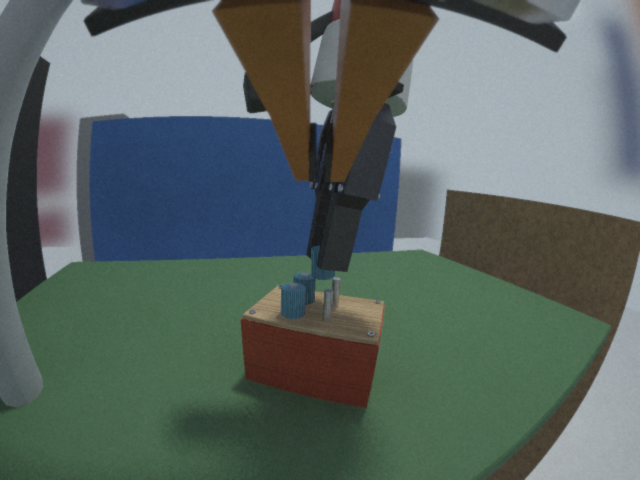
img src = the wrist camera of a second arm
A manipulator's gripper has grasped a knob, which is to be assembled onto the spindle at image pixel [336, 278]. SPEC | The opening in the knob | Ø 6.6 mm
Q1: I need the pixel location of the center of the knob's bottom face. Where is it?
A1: [323, 275]
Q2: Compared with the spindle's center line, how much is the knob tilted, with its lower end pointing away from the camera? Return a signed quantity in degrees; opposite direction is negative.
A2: 4
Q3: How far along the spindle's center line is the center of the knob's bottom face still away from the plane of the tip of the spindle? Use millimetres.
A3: 3 mm
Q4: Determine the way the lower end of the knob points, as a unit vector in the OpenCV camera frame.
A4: [0.00, 0.96, 0.27]
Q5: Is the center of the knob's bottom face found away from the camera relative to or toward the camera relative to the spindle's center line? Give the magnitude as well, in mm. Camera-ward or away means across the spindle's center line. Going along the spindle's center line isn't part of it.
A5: Unclear from this view: somewhere between 6 mm toward and 5 mm away. A closer look or another angle would help.
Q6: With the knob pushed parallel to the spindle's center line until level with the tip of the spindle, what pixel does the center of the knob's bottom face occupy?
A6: [322, 279]
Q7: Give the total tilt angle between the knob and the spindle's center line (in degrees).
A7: 5°
